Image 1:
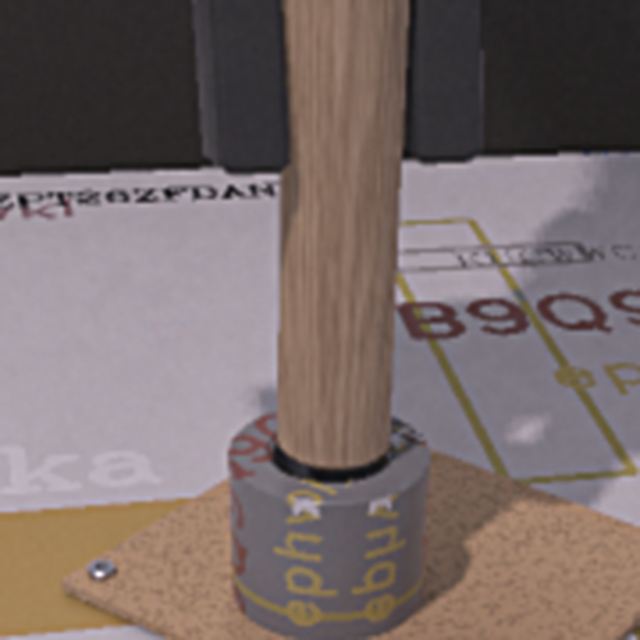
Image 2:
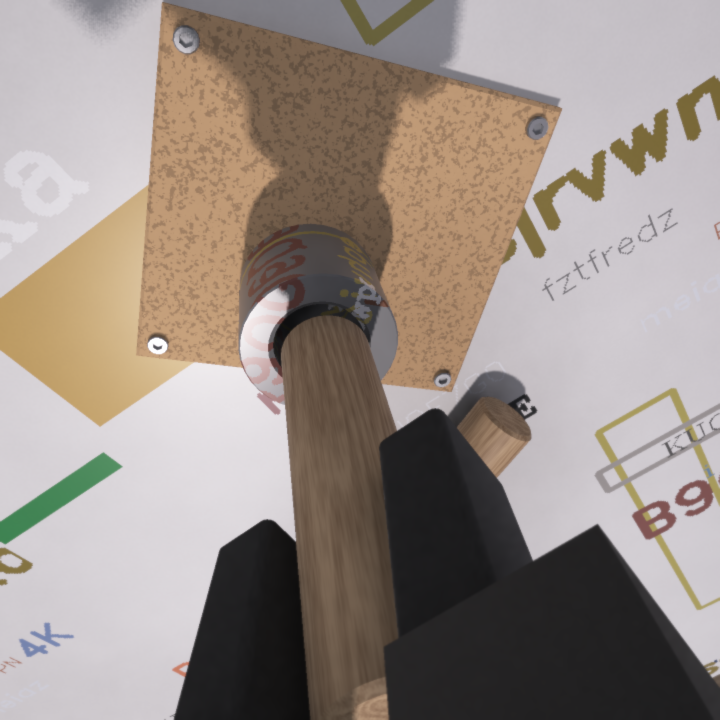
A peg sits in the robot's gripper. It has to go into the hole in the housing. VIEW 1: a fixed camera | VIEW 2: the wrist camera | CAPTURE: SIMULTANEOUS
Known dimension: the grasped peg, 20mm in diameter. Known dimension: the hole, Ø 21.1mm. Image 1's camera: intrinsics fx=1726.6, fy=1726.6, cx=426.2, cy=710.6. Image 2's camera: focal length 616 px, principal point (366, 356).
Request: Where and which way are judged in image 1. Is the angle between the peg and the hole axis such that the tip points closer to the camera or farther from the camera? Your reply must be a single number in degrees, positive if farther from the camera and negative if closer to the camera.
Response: -1.8

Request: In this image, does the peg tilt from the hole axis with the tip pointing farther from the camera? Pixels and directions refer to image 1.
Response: No

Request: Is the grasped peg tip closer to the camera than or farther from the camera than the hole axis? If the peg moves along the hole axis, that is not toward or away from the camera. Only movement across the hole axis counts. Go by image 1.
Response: Closer

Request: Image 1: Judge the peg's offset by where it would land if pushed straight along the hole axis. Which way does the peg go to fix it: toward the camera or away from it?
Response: Away from the camera, 0.8 mm.
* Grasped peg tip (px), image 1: (333, 445)
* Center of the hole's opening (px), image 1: (329, 450)
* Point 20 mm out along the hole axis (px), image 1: (331, 348)
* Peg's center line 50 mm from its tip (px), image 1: (340, 168)
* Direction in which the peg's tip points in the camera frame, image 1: [-0.05, 0.81, 0.58]
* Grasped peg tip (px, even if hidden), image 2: (325, 352)
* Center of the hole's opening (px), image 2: (320, 347)
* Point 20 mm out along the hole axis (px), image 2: (330, 399)
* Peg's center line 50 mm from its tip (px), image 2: (357, 513)
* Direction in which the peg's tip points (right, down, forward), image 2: [-0.16, -0.51, 0.84]
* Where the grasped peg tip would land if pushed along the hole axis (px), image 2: (324, 348)
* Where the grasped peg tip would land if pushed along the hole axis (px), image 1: (333, 453)

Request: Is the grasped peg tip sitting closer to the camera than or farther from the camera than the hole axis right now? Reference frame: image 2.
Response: Farther

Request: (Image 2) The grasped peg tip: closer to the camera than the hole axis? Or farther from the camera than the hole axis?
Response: Farther
